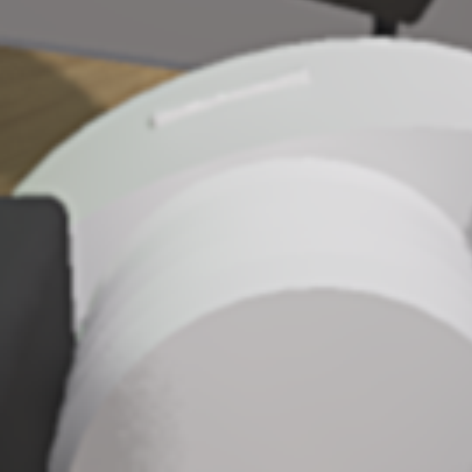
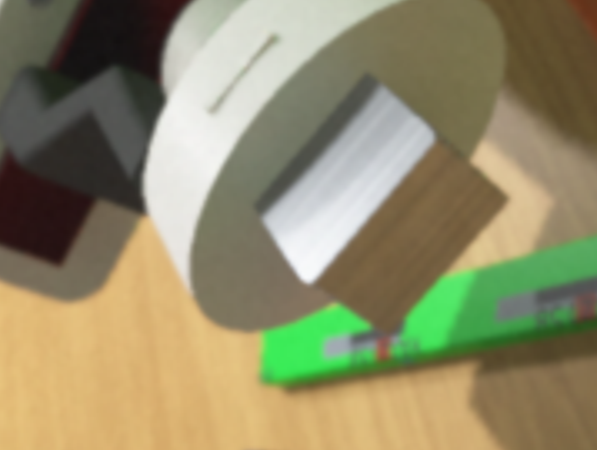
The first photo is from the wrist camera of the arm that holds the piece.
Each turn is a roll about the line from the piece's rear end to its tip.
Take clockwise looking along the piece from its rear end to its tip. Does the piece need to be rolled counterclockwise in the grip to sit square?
no
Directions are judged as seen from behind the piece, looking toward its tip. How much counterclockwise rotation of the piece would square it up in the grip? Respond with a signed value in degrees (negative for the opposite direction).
-13
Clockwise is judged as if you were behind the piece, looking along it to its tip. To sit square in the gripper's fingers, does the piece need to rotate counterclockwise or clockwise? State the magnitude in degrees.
13° clockwise
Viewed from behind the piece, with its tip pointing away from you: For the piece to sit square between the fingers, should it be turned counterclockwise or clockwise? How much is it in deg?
13° clockwise
